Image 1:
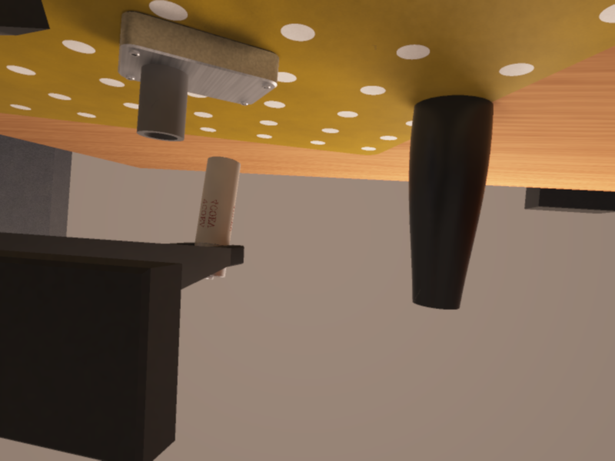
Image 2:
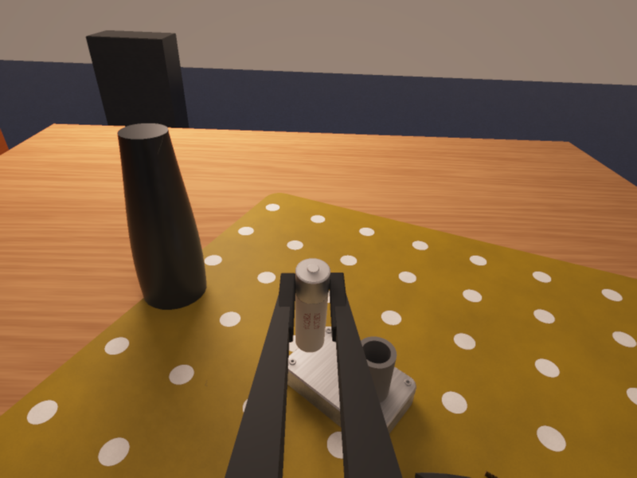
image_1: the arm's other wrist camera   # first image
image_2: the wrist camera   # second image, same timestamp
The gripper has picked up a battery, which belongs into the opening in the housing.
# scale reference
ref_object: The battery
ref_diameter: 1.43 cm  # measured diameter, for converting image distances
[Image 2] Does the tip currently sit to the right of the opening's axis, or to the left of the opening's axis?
Left
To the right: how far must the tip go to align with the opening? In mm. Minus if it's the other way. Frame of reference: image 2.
34
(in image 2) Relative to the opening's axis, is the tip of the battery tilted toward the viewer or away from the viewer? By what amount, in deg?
8° away
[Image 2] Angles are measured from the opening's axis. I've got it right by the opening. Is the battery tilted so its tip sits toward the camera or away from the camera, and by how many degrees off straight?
Tip away from the camera, 8°
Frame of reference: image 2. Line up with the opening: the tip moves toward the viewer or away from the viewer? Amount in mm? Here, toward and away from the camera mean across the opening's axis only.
8 mm away
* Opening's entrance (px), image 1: [160, 136]
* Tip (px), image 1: [224, 161]
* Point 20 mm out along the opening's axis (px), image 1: [157, 179]
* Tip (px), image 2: [309, 340]
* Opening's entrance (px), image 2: [376, 351]
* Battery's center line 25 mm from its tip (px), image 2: [311, 308]
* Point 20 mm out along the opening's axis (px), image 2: [381, 324]
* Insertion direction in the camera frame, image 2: [-0.04, 0.83, 0.55]
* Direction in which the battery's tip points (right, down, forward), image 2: [-0.04, 0.74, 0.67]
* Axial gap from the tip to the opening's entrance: 11 mm
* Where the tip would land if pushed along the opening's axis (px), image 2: [309, 355]
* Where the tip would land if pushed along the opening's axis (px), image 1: [226, 136]
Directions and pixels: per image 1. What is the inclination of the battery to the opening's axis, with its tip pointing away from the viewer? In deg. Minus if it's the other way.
7
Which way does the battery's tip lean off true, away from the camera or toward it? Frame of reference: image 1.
Away
